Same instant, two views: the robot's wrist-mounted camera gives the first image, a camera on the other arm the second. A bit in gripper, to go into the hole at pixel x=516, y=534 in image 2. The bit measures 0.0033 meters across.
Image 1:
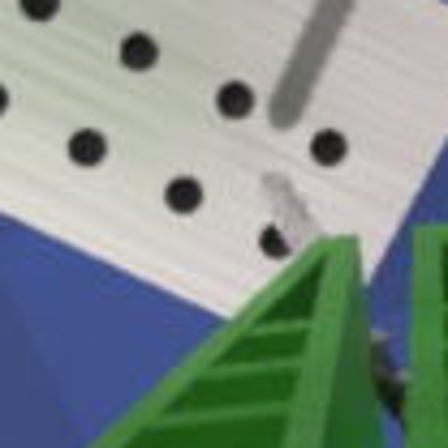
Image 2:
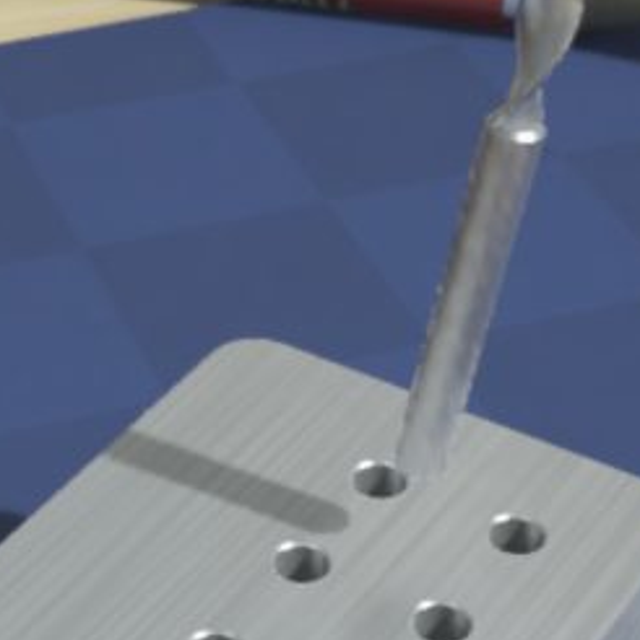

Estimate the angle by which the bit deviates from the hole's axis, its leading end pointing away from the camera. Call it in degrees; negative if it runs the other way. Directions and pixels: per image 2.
-3

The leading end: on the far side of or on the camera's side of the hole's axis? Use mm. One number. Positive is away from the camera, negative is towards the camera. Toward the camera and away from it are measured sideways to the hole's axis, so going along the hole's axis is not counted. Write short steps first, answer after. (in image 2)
Image 2: leading end at (418, 466), hole at (516, 534)
Image 1: leading end at (274, 185), hole at (278, 241)
Let g be the gap along the axis, d the offset away from image 2's camera, and s the offset to the right in image 2
s ≈ -6.6 mm
In image 2 it looks 3.2 mm out along the axis: 0.76 g + 0.64 d + 0.02 s = 3.2
In image 1 it looks 2.6 mm across the axis (right is positive): 0.76 d - 0.65 s = 2.6
Solving: g = 6.3 mm, d = -2.2 mm
=> -2.2

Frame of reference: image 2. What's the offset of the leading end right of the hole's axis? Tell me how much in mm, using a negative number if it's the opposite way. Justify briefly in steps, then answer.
Leading end at (418, 466), hole at (516, 534)
Gap along the axis ≈ 6.3 mm
Pushed straight in, it lands at (408, 543)
Its miss has a component of 105.3 px left
Scale that way ≈ 16.07 px/mm
Offset = 105.3 / 16.07 = 6.6 mm
=> -6.6

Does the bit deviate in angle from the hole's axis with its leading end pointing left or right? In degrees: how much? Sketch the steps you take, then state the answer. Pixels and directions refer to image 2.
Leading end at (418, 466)
20 mm back along its center line: (500, 177)
If it were straight, that would be at (455, 179)
The difference has a component of 44.4 px right
At about 18.77 px/mm, that's 44.4 / 18.77 = 2.4 mm
Its back end leans asin(2.4 / 20) = 7° that way, so its leading end points left
=> 7 degrees left
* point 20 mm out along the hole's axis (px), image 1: (320, 299)
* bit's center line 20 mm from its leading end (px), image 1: (325, 269)
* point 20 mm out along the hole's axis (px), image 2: (564, 267)
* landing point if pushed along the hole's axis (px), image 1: (262, 170)

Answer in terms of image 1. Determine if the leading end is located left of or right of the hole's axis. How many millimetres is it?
1.4 mm left
